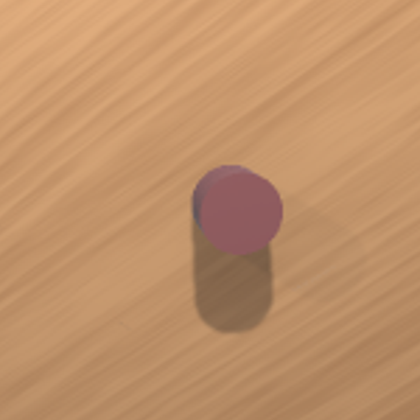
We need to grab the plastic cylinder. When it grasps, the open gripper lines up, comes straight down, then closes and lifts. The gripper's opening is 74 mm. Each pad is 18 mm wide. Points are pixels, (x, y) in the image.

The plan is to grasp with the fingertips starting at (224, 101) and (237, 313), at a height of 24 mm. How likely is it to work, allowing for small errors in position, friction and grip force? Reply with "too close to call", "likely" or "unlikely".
too close to call
